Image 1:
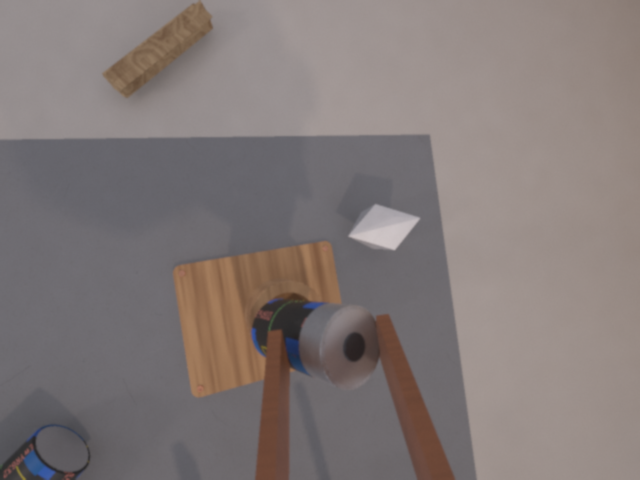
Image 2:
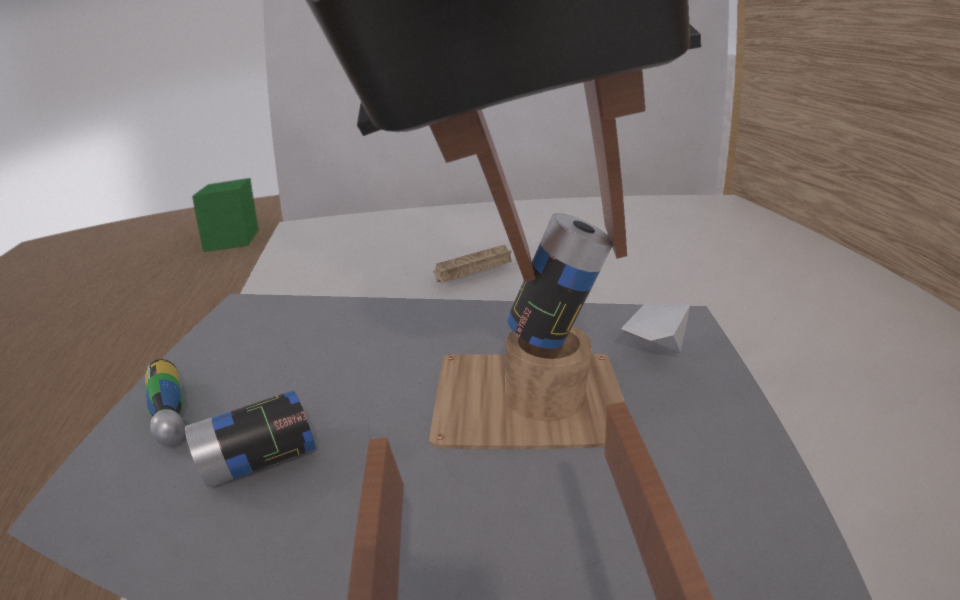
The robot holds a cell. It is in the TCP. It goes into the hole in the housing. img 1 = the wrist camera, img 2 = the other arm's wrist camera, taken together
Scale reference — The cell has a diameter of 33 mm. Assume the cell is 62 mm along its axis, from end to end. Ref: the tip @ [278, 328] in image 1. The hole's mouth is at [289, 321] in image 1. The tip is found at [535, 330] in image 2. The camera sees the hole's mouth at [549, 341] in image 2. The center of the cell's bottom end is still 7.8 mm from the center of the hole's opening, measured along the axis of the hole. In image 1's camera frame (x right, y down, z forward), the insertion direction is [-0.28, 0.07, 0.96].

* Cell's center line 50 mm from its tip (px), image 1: [336, 342]
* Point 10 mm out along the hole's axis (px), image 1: [292, 324]
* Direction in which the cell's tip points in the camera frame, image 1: [-0.59, 0.11, 0.80]
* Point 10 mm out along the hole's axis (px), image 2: [550, 325]
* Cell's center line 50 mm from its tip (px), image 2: [574, 247]
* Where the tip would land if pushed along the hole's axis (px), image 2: [534, 342]
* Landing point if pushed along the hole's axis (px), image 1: [276, 326]
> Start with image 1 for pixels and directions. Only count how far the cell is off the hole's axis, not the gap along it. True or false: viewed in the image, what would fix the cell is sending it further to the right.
True
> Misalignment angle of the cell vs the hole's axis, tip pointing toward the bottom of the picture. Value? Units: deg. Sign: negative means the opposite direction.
2.5
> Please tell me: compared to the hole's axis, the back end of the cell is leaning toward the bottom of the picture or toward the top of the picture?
Up
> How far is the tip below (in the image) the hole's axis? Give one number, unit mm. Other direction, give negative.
2.3
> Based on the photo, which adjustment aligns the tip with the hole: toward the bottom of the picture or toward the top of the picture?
Up
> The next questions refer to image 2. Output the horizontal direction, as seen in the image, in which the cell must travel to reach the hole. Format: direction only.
right
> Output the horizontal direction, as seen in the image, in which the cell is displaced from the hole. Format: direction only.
left
